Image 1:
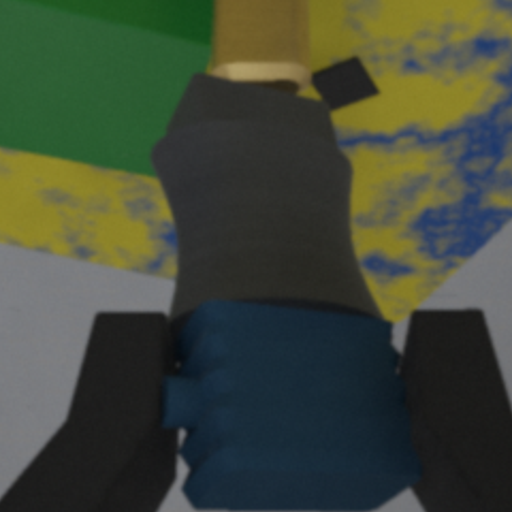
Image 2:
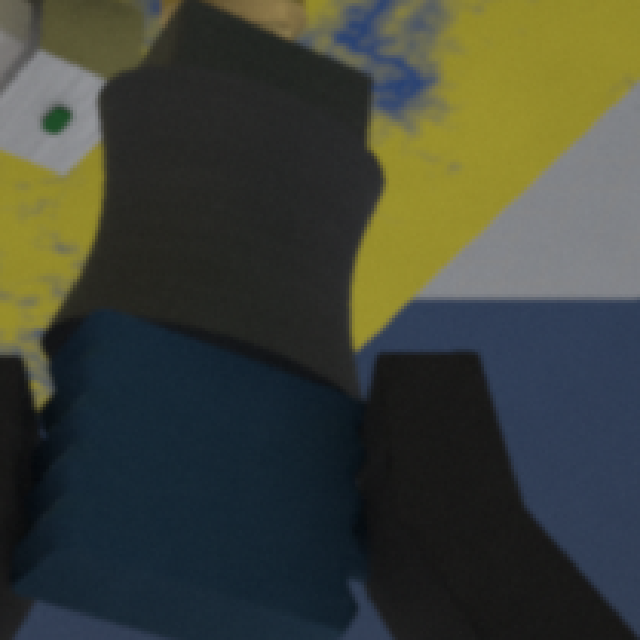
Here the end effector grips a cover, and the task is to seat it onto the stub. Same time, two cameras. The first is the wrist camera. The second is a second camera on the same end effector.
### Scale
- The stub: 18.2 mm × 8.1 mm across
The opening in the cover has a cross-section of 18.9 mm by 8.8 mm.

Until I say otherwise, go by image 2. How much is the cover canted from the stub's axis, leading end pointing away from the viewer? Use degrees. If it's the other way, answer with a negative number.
1
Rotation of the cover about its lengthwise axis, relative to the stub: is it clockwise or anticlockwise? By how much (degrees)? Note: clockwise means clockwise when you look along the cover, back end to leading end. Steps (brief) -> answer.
Across its leading end, its midline runs from (159, 31) to (344, 111)
Matched to the stub, that would run from (150, 63) to (358, 82)
So it's rolled about 26° clockwise
Answer: clockwise, 26°
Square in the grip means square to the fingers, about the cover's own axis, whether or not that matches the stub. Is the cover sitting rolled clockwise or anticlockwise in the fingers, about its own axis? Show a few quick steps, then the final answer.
Across its leading end, its midline runs from (159, 31) to (344, 111)
Square in the fingers, that would run from (150, 63) to (358, 82)
So it's rolled about 26° clockwise
Answer: clockwise
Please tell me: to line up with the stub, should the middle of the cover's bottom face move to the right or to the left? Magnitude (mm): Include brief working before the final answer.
Leading end at (253, 72), stub at (234, 33)
Gap along the axis ≈ 6.6 mm
Pushed straight on, it lands at (252, 33)
Its miss has a component of 18.0 px to the right
Scale that way ≈ 8.13 px/mm
Offset = 18.0 / 8.13 = 2.2 mm
Answer: left, 2.2 mm
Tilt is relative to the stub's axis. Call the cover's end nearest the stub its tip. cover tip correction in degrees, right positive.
-8
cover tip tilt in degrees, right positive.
8
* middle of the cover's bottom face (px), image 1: (247, 115)
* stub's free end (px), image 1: (260, 88)
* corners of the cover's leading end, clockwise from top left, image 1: (194, 69), (330, 101), (293, 156), (163, 130)
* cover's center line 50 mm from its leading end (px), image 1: (289, 375)
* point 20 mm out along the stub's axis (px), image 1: (259, 176)
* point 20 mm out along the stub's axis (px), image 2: (238, 159)
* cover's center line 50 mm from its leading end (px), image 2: (200, 443)
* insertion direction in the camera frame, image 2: [0.00, -0.83, 0.56]
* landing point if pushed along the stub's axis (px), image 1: (247, 88)
